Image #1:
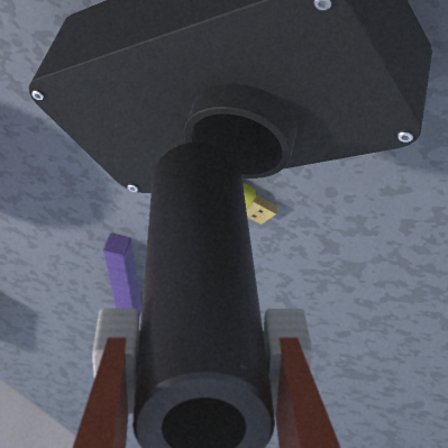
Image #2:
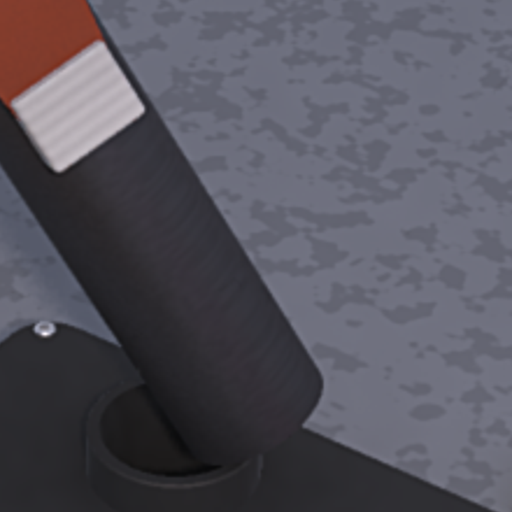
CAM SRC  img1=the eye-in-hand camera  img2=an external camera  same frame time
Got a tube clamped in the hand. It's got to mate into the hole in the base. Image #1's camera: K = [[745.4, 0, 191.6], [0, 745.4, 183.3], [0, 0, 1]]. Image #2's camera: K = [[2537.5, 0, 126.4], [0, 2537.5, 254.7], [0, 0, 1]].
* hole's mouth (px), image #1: (236, 145)
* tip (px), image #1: (197, 182)
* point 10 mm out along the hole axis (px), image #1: (227, 171)
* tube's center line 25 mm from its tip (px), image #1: (198, 226)
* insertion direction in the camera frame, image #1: [0.27, -0.79, 0.54]
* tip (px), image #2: (255, 412)
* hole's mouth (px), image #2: (174, 427)
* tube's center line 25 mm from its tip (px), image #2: (189, 309)
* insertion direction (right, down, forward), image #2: [-0.01, 0.81, 0.59]
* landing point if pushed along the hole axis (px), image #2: (254, 446)
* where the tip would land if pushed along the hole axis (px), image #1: (204, 161)

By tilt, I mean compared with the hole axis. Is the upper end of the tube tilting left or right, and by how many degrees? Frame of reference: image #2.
Left, 30 degrees

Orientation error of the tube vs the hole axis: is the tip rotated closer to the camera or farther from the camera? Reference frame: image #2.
closer

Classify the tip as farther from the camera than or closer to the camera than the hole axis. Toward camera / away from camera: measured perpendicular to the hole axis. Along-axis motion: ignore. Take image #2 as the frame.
closer

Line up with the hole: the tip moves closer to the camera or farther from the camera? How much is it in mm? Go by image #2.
4.3 mm farther

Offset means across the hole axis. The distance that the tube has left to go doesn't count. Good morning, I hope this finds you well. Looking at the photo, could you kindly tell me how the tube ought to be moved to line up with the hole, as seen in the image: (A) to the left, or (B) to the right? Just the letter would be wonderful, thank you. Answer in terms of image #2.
A

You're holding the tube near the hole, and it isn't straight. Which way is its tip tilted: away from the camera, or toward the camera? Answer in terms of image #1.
away

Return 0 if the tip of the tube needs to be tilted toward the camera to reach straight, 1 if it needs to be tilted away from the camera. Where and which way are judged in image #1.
0
